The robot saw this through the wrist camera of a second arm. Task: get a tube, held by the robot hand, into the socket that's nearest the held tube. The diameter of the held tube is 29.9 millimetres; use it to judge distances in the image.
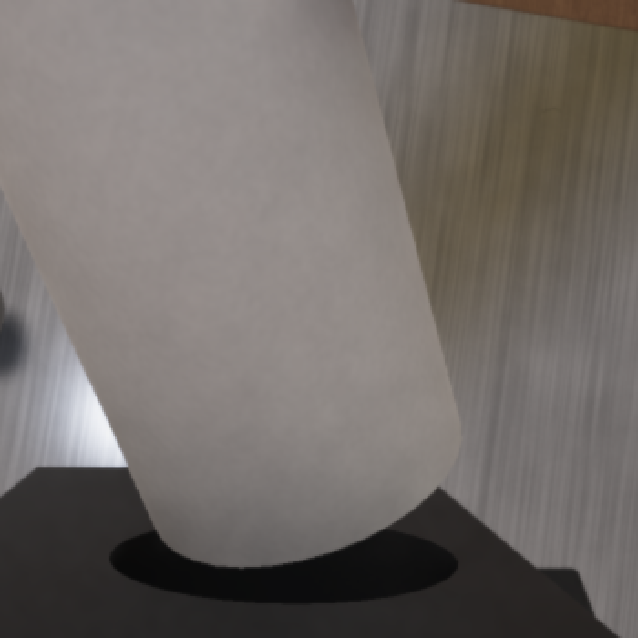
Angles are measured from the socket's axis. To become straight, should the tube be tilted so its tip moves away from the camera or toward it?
It should be tilted so its tip moves toward the camera.

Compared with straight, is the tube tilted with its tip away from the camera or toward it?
It's tilted with its tip away from the camera.

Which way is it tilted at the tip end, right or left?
right

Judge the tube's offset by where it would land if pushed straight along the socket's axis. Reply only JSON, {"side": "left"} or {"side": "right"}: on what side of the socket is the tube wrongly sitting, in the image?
{"side": "right"}

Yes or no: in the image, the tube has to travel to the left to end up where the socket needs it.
Yes

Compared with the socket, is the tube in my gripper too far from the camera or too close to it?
It's too far from the camera.

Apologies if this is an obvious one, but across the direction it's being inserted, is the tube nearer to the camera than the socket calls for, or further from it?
further

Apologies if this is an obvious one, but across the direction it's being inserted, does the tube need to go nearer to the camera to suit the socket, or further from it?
nearer
